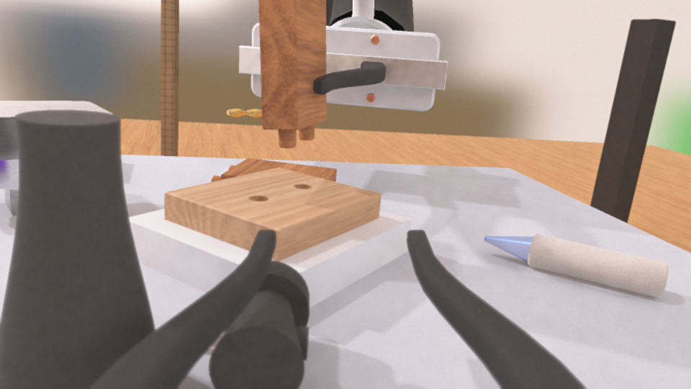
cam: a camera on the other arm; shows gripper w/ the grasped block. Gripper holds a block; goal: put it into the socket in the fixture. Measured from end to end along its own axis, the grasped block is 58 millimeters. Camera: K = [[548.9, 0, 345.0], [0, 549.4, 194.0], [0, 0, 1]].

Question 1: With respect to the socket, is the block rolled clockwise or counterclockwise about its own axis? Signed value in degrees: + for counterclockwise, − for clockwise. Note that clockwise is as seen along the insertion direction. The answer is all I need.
+22.1

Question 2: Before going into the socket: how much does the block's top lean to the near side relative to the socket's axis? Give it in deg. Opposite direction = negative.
-4.3

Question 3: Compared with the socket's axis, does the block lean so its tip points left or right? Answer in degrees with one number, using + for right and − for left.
+4.7

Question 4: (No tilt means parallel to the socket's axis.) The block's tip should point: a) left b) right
a

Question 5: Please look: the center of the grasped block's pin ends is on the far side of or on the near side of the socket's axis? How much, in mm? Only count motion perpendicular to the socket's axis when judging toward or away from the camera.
far side, 5.8 mm

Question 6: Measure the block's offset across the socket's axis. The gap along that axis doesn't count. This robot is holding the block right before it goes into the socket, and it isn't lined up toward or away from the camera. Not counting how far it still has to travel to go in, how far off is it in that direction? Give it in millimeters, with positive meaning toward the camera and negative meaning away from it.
-5.8 mm
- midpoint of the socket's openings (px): [281, 192]
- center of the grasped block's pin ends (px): [297, 143]
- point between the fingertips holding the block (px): [294, 84]
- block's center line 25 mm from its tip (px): [296, 74]
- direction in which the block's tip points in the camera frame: [0.00, 0.98, 0.21]
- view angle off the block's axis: 83.4 degrees
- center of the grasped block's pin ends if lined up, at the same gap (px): [284, 145]
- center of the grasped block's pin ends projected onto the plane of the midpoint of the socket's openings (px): [294, 188]
